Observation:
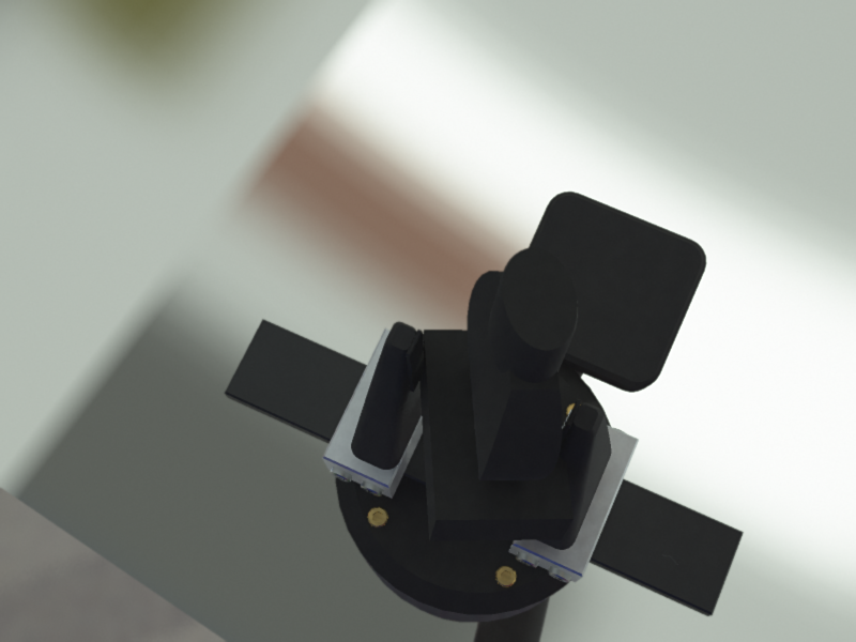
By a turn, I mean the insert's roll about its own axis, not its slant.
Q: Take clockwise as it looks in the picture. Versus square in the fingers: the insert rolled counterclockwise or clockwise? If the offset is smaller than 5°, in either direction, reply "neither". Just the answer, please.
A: counterclockwise
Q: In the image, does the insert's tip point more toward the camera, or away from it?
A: toward
